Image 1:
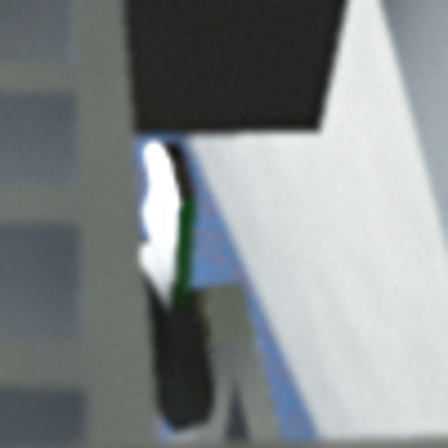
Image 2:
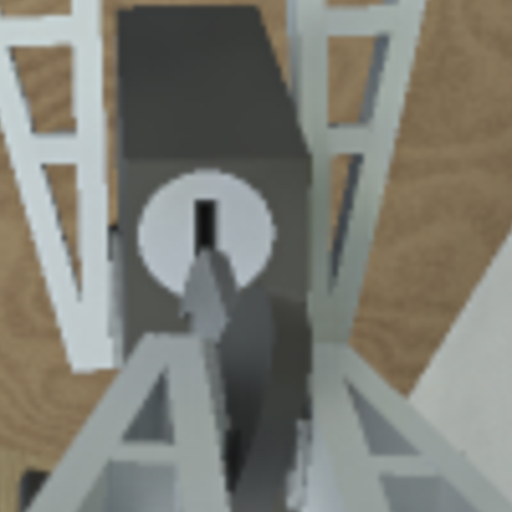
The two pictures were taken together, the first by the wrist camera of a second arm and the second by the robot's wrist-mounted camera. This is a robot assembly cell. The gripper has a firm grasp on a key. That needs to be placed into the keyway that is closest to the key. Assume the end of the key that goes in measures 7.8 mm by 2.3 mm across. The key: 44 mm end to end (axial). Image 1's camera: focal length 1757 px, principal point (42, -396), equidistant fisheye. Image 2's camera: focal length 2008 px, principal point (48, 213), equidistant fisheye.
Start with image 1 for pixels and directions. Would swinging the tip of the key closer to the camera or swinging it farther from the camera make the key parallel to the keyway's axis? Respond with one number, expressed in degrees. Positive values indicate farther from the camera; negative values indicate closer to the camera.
+1
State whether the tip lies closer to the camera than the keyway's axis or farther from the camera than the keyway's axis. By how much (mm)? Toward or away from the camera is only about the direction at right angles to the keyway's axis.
Closer, 0.4 mm
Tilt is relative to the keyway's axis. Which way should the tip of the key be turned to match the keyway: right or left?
Right
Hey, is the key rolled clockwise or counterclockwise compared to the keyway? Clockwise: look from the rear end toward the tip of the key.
Clockwise
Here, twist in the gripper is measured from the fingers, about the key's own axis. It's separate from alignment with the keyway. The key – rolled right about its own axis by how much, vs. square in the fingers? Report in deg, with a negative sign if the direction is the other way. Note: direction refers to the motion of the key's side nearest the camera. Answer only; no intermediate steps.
+14
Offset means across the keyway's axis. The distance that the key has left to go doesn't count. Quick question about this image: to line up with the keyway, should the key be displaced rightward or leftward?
It should be displaced rightward.
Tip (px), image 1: (172, 151)
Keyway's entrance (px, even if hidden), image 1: (196, 69)
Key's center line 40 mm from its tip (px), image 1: (160, 366)
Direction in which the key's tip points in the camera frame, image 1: [-0.02, -0.84, -0.55]
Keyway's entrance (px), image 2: (206, 235)
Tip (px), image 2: (199, 275)
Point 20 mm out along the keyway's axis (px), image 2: (218, 309)
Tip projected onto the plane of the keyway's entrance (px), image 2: (193, 234)
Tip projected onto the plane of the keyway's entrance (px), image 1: (183, 71)
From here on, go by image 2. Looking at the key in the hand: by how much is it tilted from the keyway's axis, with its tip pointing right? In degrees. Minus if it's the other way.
-3
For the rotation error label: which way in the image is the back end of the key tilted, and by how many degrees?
Right, 3°
